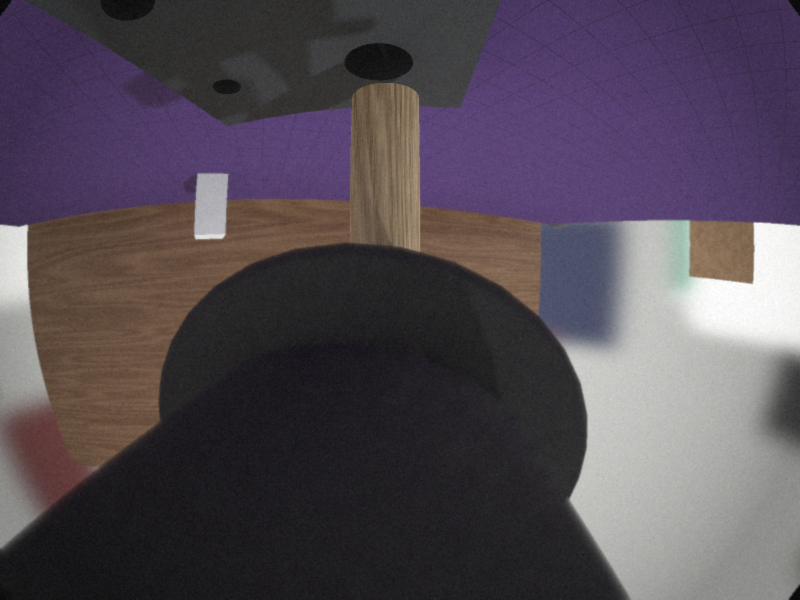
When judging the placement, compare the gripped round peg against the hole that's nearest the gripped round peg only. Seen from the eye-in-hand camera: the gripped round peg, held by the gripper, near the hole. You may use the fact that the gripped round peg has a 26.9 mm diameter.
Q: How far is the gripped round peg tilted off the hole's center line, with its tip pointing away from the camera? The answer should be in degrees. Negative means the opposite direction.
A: -3.0
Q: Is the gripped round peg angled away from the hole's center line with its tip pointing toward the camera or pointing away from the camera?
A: toward
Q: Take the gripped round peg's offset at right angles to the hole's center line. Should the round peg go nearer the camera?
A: Yes
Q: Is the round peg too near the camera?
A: No
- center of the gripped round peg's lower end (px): (385,98)
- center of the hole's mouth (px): (378,63)
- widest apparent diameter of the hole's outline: 69 px
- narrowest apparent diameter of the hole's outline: 37 px
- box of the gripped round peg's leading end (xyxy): [352, 82, 418, 111]
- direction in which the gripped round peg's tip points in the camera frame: [0.00, -0.98, -0.19]
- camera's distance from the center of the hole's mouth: 14.0 cm
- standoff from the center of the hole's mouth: 16.6 mm
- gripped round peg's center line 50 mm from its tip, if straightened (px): (383,214)
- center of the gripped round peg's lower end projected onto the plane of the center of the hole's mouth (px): (386,67)
